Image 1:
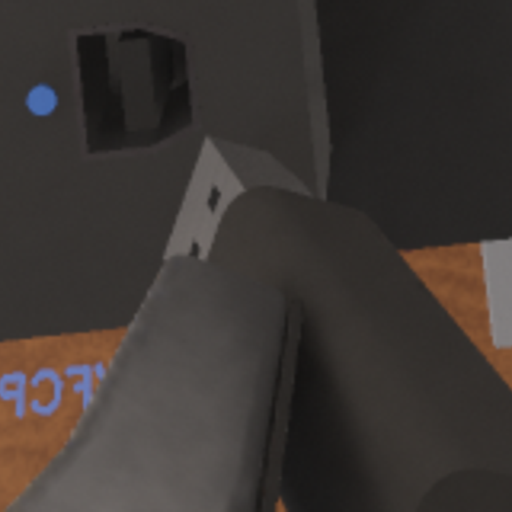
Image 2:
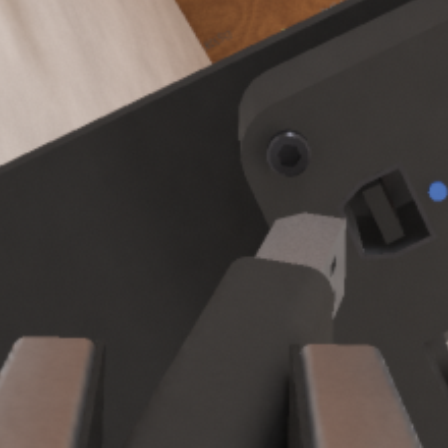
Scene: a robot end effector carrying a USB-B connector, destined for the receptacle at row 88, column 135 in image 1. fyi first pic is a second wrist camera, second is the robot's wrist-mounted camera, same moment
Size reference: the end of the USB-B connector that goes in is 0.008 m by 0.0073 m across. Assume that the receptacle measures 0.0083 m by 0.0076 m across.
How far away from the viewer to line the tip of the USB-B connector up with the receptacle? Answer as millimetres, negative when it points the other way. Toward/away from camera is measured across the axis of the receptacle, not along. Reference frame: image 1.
-1
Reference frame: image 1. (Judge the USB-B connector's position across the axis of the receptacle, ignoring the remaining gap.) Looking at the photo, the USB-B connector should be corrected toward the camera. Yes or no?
Yes
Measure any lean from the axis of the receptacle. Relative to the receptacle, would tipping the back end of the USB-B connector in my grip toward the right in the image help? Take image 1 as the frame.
No
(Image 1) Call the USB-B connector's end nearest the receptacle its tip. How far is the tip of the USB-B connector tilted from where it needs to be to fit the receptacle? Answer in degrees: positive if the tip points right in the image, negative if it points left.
-18°
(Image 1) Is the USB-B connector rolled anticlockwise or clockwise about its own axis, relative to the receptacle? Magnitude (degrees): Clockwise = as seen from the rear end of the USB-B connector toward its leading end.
Clockwise, 27°
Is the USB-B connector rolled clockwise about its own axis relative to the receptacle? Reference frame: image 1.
Yes
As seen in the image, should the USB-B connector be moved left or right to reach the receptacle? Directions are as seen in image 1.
Left
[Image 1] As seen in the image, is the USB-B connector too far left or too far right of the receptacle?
Too far right
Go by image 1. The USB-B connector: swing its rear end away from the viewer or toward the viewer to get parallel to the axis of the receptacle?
Away
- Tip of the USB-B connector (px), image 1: (235, 208)
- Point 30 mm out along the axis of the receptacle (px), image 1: (68, 260)
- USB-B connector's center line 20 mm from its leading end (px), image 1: (318, 331)
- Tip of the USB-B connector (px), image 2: (310, 249)
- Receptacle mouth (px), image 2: (384, 216)
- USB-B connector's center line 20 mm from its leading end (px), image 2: (257, 355)
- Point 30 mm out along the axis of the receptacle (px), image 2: (420, 334)
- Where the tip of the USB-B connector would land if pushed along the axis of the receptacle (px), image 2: (304, 208)
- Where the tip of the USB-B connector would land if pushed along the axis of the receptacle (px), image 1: (250, 142)
